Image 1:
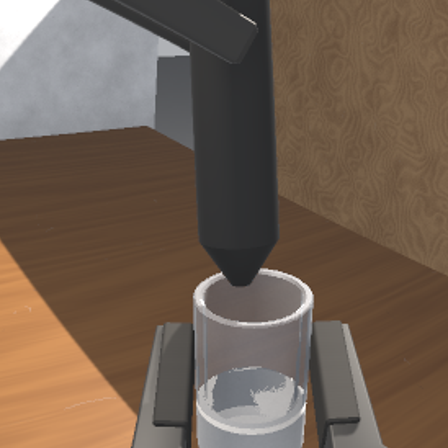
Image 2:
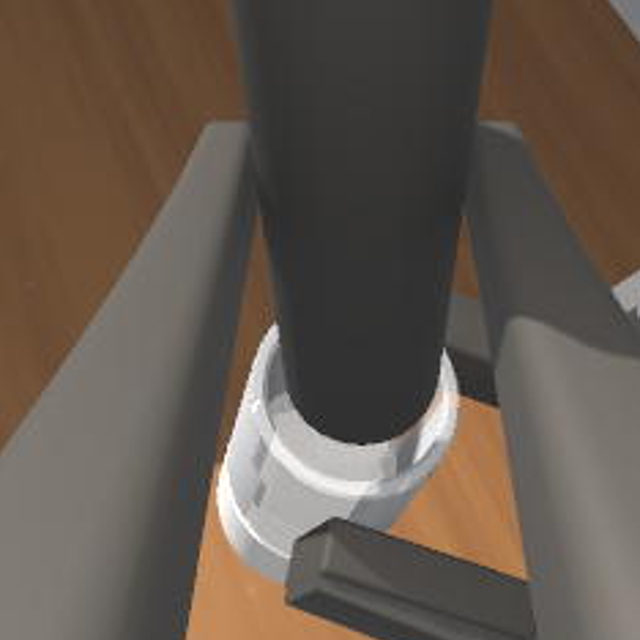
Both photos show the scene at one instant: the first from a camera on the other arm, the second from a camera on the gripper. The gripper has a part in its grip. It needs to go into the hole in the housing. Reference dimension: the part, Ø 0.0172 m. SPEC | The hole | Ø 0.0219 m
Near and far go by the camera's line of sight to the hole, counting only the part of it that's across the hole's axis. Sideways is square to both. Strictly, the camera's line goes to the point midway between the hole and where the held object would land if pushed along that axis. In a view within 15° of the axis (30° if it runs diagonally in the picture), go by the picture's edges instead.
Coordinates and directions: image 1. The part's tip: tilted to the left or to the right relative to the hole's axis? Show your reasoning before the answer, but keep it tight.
Tip at (240, 283)
30 mm back along its center line: (235, 147)
If it were straight, that would be at (241, 152)
The difference has a component of 7.2 px to the left
At about 4.9 px/mm, that's 7.2 / 4.9 = 1.5 mm
Its tail end leans asin(1.5 / 30) = 3° that way, so its tip points to the right
=> right

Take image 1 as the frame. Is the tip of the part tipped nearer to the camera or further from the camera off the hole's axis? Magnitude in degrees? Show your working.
If it were straight, the part would be seen about 61° from end-on
It's seen about 71° from end-on
Its tail end leans 71 - 61 = 10° further from the camera, so its tip points nearer to the camera
=> nearer, 10°

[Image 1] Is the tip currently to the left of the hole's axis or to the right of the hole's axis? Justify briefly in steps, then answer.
Tip at (240, 283), hole at (253, 294)
Gap along the axis ≈ 3.1 mm
Pushed straight in, it lands at (240, 295)
Its miss has a component of 12.4 px to the left
Scale that way ≈ 4.63 px/mm
Offset = 12.4 / 4.63 = 2.7 mm
=> left
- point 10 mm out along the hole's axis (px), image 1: (253, 254)
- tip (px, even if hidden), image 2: (361, 401)
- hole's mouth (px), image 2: (357, 388)
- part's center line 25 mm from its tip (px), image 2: (361, 311)
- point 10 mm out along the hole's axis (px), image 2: (373, 356)
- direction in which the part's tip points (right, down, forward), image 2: [0.00, 0.60, 0.80]
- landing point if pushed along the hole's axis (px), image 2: (356, 411)

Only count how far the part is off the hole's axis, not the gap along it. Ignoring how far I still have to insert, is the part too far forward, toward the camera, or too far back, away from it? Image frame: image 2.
It's too far forward.

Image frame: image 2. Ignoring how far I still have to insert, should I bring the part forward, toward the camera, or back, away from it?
I should bring it back.
